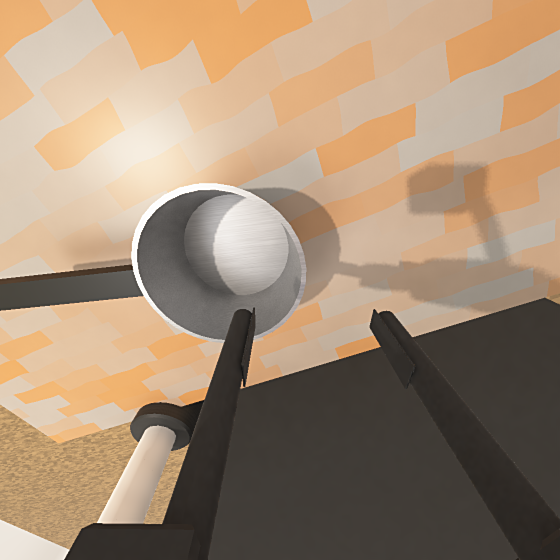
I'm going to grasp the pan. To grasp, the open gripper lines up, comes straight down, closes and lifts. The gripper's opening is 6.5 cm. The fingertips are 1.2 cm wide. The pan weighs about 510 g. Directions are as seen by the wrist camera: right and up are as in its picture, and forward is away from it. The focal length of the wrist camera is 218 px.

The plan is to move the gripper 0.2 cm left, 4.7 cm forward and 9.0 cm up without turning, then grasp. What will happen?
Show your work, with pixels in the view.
Open fingertips: (259, 190) and (343, 191)
Their height above the table: 2.6 cm
Way in: a finger hits the pan at (254, 201).
Answer: A finger hits the pan on the way in.
